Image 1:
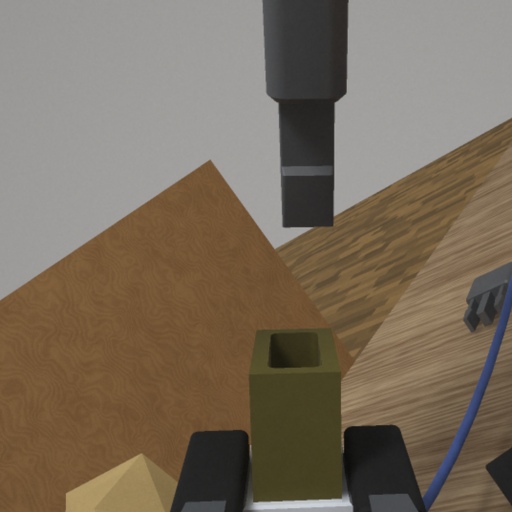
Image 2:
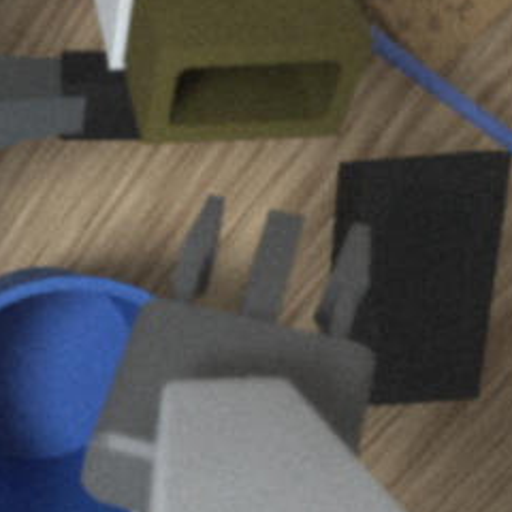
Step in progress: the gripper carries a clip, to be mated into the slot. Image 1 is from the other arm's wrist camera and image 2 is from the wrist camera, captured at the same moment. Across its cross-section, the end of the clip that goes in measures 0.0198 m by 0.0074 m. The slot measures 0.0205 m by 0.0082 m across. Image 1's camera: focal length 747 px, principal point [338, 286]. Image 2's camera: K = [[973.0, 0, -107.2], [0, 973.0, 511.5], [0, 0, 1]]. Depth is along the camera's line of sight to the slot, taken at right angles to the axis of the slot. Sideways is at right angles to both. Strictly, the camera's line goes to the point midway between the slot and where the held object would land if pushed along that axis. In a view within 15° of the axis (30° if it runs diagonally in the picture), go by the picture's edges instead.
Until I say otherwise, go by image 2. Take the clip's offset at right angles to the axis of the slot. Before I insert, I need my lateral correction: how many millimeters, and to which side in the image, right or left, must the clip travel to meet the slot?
2.5 mm, right
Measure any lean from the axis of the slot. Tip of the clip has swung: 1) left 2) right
2
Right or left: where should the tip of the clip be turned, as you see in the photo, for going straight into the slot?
left
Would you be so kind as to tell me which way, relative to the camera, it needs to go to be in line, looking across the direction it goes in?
Toward the camera
